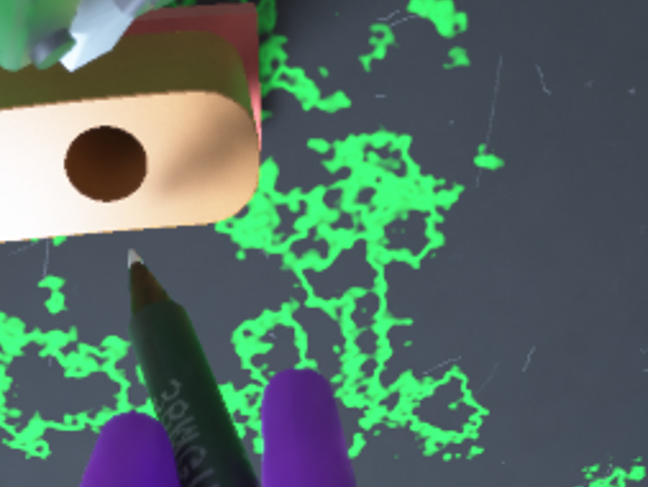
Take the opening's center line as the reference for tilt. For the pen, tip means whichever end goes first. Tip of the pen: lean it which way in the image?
Right

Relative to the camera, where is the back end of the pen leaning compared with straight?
Away from the camera

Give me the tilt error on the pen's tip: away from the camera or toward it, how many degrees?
Toward the camera, 4°

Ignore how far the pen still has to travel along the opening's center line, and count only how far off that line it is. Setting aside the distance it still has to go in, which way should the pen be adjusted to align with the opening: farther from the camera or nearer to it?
Nearer

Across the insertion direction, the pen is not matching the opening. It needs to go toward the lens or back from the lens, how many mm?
Toward the lens, 11.8 mm.

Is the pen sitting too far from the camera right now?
Yes

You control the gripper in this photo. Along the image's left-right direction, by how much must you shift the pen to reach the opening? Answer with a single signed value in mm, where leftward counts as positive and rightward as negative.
+6.8 mm

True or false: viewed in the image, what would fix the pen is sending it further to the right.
False
